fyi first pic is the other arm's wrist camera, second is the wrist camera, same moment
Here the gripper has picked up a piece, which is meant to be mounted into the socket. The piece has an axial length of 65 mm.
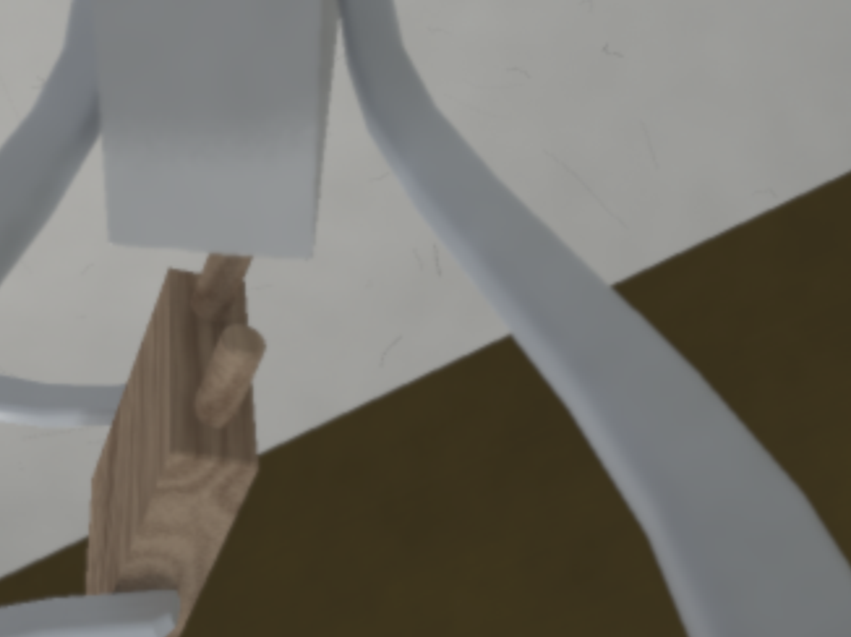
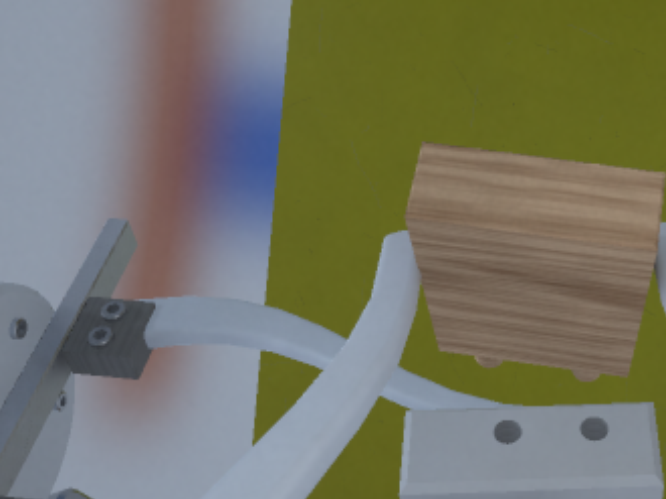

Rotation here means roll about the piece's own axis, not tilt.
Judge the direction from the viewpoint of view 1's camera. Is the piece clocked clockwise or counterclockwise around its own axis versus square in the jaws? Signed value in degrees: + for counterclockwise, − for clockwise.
10

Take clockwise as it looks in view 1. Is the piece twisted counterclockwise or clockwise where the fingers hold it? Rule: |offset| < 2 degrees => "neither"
counterclockwise

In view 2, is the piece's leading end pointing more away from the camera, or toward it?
away
